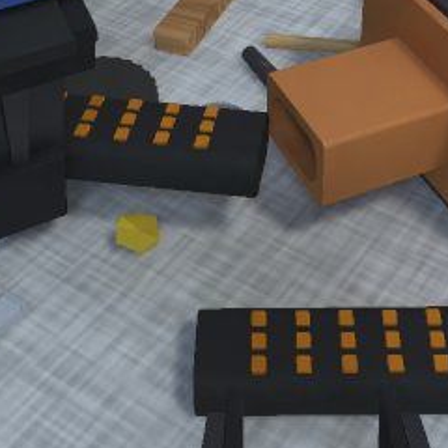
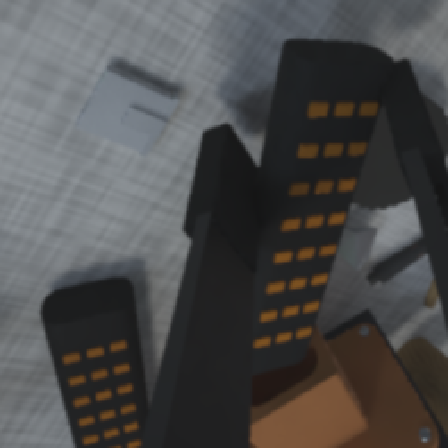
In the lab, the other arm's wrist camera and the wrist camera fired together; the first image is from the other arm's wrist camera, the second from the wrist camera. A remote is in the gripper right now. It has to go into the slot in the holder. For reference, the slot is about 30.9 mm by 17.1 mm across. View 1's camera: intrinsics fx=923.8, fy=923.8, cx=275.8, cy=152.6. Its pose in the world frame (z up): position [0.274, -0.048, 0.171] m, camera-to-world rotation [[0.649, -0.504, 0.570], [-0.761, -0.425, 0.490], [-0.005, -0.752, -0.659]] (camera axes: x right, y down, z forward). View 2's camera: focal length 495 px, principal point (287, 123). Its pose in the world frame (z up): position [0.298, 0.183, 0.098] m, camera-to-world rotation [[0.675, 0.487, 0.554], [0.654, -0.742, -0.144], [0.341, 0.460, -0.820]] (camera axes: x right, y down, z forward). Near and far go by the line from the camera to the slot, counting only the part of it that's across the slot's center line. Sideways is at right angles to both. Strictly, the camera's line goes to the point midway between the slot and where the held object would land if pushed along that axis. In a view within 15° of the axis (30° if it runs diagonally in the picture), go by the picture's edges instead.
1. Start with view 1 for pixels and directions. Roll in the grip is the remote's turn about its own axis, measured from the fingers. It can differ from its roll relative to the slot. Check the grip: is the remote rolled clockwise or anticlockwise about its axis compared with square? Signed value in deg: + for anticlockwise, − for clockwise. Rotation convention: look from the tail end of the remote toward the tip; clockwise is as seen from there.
+29

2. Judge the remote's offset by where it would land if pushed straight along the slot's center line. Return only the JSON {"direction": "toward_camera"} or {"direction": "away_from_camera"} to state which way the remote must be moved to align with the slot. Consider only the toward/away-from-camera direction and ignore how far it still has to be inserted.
{"direction": "toward_camera"}

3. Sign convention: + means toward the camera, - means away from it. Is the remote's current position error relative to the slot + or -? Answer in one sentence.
The error is -.

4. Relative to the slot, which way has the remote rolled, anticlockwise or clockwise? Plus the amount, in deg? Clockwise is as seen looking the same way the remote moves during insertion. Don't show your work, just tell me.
anticlockwise, 3°

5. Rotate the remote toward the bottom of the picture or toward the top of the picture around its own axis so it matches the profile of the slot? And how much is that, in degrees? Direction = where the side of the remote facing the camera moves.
down, 3°

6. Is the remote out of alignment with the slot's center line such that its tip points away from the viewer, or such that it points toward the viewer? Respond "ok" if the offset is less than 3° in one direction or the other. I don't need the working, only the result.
toward

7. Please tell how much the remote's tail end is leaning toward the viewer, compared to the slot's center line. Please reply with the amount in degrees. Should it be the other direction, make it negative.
-24
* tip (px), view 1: (262, 154)
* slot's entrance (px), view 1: (293, 139)
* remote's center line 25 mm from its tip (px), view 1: (181, 146)
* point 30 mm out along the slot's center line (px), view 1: (202, 167)
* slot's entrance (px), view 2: (277, 370)
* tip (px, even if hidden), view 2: (265, 350)
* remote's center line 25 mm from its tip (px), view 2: (278, 299)
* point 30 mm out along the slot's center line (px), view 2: (246, 327)
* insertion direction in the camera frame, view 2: [0.34, 0.75, 0.56]
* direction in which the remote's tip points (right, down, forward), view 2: [-0.19, 0.88, 0.44]
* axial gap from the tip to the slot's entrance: 1.05 cm
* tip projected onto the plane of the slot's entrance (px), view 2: (275, 364)
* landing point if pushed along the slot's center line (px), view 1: (293, 144)
